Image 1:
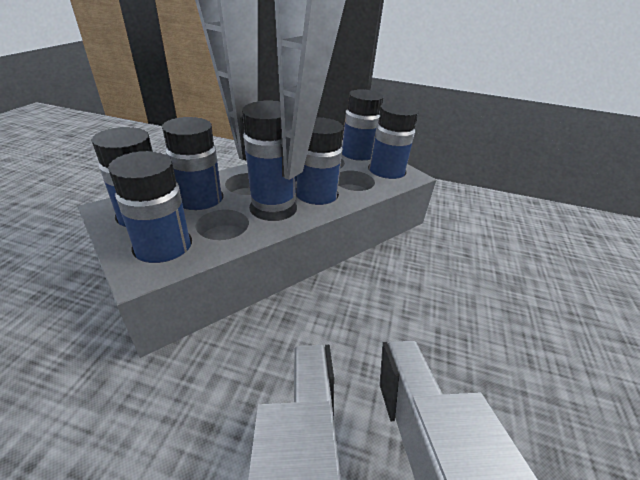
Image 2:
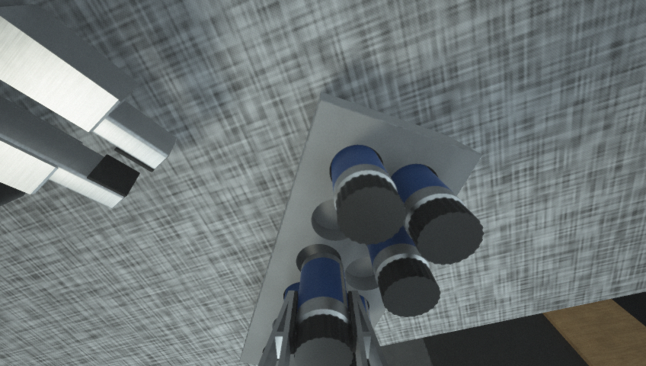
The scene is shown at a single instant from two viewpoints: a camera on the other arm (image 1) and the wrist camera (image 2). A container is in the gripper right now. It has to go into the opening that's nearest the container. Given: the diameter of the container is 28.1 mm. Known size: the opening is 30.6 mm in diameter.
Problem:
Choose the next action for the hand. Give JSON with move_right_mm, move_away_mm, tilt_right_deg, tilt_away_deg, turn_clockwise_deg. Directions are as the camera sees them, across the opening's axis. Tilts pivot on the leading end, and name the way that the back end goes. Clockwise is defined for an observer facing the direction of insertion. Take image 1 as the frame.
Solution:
{"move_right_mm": -0.3, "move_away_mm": -4.1, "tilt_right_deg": 3, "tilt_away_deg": 2, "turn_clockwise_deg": 0}
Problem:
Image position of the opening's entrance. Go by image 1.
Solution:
[273, 207]
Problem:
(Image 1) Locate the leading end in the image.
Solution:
[273, 201]
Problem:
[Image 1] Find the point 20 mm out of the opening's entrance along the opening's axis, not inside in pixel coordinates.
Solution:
[272, 179]
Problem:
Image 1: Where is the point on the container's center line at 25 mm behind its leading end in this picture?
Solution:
[271, 167]
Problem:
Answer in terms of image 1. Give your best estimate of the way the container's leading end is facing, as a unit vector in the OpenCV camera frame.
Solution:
[-0.03, 0.75, 0.66]
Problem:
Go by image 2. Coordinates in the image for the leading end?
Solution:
[322, 267]
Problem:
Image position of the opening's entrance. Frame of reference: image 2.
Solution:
[318, 262]
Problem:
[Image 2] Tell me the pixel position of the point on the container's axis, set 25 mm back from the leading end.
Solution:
[322, 297]
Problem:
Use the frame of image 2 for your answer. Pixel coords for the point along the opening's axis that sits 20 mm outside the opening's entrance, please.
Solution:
[318, 285]
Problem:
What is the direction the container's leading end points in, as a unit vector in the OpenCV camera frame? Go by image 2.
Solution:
[-0.01, -0.37, 0.93]
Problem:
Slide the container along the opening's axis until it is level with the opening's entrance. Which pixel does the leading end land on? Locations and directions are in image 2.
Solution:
[322, 265]
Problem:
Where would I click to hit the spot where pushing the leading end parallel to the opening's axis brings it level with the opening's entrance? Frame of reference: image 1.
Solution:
[273, 203]
